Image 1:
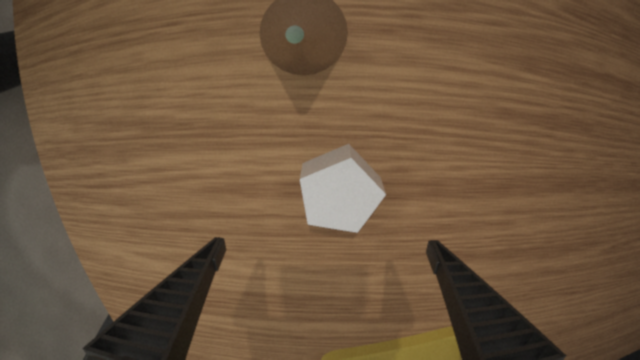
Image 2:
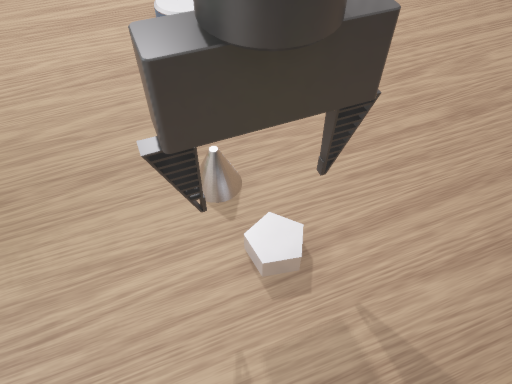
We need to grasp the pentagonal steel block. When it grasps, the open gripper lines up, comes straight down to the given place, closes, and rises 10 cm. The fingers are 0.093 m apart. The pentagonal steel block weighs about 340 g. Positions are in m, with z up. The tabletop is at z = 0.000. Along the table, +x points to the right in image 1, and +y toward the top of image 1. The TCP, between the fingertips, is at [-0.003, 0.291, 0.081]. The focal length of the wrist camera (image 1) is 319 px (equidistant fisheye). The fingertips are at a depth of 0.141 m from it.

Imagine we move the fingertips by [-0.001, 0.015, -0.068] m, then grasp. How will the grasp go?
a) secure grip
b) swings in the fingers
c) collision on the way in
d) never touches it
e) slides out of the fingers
e
